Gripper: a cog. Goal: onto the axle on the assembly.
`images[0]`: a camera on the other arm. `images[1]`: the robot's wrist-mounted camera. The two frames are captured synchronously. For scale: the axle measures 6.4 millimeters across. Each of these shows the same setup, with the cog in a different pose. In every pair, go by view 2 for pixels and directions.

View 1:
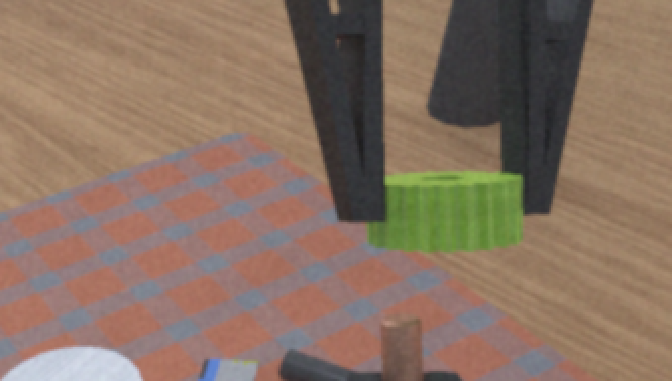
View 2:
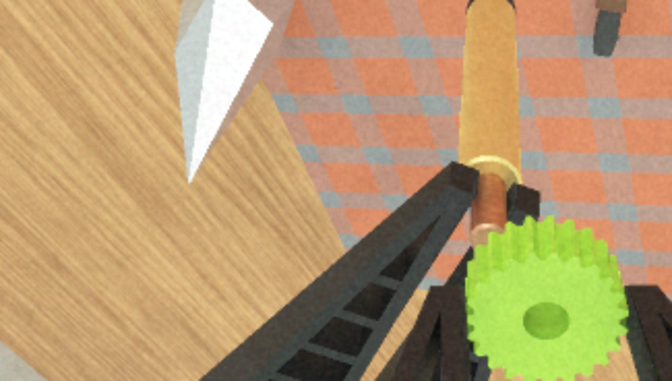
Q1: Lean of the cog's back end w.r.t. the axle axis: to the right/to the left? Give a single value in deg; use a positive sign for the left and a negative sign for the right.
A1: -1.1
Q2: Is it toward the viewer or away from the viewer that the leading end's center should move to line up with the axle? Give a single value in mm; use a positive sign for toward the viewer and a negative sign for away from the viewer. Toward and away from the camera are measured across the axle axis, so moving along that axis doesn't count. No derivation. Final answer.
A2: -0.1
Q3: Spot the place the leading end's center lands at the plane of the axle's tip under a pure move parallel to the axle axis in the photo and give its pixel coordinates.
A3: (539, 240)

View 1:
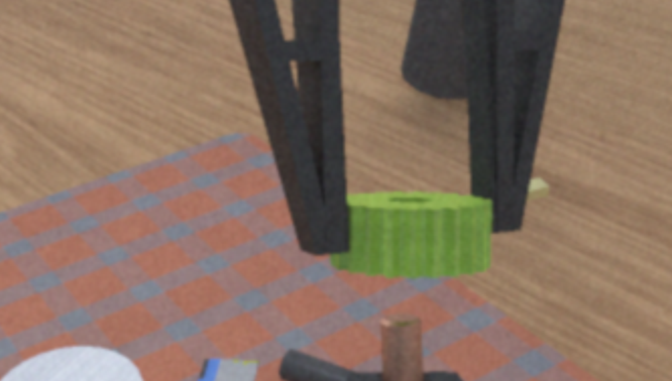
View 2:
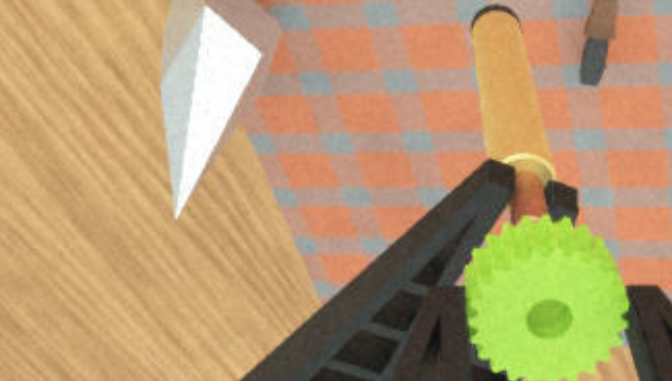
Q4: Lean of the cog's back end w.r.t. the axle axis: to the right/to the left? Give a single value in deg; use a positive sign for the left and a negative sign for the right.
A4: -2.9
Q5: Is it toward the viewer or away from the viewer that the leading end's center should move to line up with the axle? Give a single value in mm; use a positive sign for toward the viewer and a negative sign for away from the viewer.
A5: 3.2
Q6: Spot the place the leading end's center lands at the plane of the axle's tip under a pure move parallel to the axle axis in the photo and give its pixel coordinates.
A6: (533, 251)

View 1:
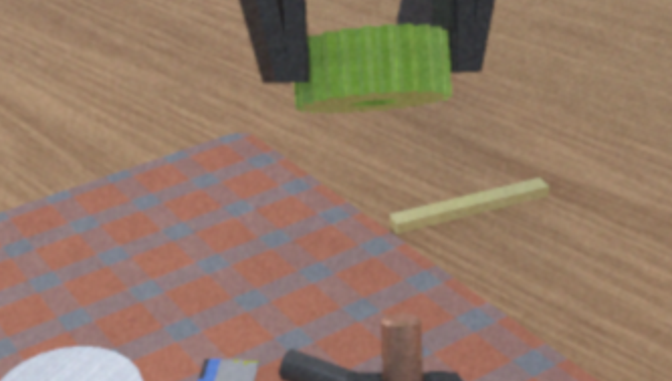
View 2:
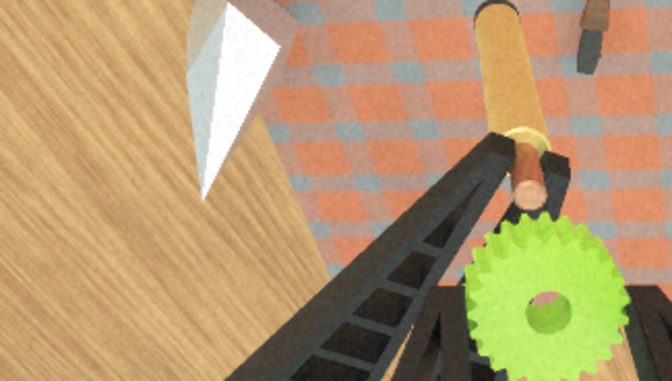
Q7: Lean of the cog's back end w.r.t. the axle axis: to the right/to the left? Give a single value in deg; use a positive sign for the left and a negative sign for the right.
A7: -3.9
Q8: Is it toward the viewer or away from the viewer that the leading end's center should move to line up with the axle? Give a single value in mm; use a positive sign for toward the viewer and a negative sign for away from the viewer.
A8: -3.1
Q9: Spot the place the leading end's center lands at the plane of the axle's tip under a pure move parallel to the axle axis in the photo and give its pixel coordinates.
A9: (521, 183)

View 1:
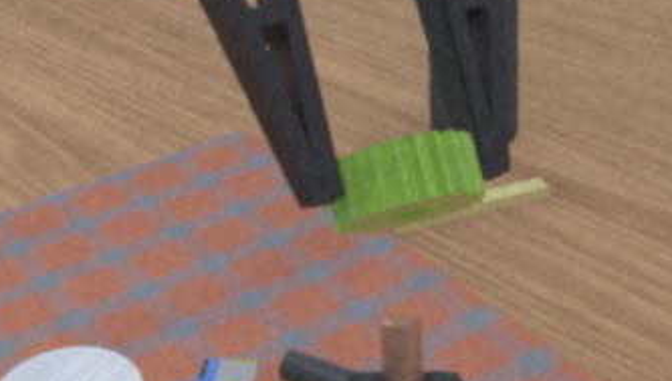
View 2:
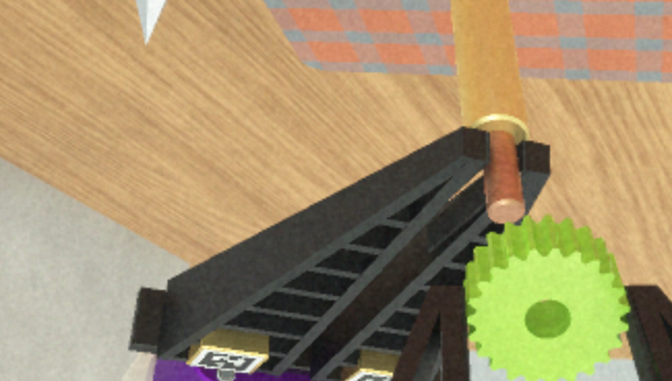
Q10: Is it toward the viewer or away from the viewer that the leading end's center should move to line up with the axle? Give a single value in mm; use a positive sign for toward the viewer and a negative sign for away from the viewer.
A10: -1.6
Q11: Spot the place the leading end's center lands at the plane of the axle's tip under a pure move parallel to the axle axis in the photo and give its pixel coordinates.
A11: (529, 205)

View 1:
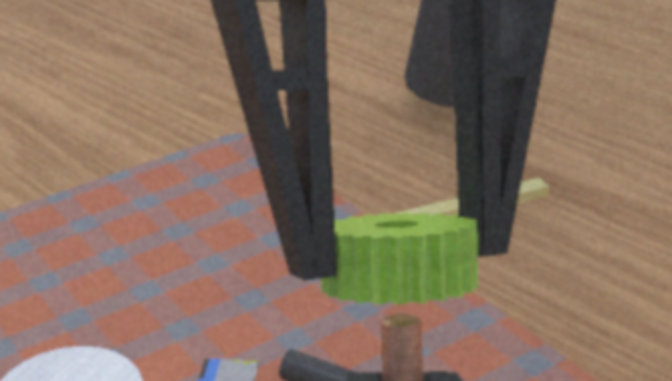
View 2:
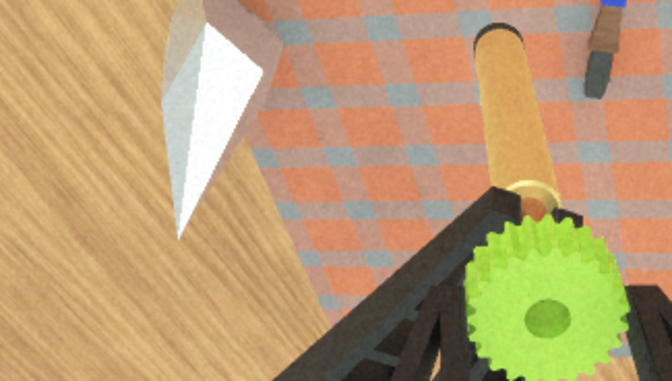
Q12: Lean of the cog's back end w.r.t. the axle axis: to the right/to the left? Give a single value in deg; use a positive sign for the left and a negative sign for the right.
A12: 0.0
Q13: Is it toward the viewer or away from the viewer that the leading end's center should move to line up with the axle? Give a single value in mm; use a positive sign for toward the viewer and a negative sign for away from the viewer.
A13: 0.0
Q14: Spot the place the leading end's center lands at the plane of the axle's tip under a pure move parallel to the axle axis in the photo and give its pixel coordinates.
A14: (538, 265)
